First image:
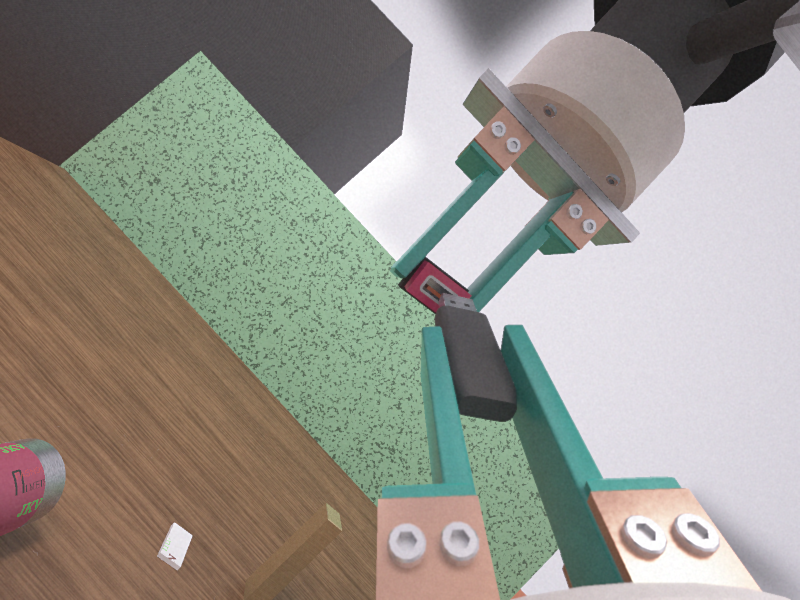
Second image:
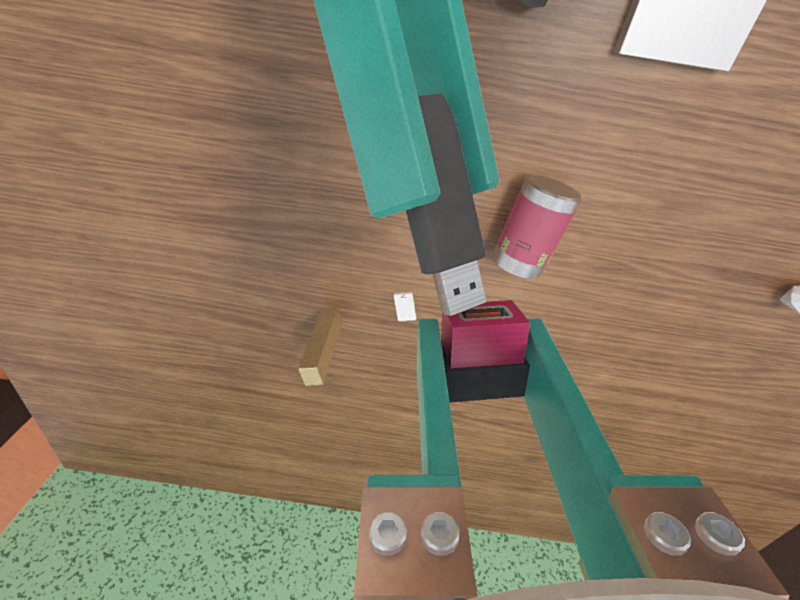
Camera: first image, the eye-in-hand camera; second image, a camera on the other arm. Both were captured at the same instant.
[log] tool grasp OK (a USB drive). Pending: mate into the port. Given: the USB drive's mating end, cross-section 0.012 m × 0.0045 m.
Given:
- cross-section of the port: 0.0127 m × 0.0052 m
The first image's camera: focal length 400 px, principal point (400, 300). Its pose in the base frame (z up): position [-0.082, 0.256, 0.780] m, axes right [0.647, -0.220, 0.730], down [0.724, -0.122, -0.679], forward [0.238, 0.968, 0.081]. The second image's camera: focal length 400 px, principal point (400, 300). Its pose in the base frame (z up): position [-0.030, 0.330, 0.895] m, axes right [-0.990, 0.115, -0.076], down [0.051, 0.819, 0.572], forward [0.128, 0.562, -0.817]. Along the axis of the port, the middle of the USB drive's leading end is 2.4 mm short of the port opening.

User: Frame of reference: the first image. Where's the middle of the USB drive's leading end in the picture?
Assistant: (455, 300)

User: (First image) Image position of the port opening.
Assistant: (439, 293)

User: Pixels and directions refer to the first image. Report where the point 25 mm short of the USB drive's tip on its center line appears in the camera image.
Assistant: (467, 341)

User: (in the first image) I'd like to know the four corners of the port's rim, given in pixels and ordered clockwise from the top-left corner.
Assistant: (430, 277), (456, 297), (448, 308), (421, 288)

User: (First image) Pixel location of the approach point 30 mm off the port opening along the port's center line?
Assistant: (454, 306)

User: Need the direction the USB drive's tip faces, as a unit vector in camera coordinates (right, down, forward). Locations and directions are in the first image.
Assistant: [-0.03, -0.51, 0.86]

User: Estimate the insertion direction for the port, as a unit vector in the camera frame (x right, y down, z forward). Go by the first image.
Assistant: [-0.05, -0.15, 0.99]

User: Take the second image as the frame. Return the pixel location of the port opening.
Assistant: (484, 312)

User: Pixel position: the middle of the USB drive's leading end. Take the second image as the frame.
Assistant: (464, 308)

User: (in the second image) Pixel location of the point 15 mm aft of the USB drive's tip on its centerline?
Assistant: (451, 254)

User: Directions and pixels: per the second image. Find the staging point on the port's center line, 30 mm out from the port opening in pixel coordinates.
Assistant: (494, 204)

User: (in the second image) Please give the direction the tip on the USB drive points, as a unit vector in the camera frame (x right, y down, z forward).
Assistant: [0.25, 0.95, 0.16]

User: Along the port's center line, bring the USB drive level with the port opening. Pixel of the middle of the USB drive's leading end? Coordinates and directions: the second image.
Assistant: (464, 316)

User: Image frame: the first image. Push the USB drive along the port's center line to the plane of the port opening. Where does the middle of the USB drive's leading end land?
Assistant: (454, 299)

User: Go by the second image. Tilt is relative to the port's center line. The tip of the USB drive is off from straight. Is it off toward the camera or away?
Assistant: toward

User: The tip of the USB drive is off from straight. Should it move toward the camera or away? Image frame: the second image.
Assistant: away

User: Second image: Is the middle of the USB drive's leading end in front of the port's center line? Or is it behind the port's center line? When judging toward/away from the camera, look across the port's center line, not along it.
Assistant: In front

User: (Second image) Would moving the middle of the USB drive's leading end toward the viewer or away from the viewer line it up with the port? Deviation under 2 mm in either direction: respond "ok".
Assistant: Away

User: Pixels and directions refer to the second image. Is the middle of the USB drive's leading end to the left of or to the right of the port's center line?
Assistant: Left

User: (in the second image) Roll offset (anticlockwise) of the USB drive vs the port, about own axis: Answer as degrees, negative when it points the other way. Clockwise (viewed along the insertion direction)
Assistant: 23

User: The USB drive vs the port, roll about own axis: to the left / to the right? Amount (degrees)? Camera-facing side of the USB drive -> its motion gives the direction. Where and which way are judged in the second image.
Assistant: 23° right

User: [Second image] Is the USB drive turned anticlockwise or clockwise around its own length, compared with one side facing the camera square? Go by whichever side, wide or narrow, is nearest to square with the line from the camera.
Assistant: Anticlockwise

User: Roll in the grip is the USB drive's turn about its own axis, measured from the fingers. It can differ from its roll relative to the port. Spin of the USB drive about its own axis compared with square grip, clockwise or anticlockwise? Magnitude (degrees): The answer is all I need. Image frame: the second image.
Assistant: 16° clockwise

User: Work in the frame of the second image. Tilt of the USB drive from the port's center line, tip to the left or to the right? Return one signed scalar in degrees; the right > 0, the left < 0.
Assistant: 17

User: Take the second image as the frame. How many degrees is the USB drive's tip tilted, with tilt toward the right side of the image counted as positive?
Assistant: 17°

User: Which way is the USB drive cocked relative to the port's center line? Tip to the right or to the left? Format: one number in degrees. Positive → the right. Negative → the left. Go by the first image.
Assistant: 1
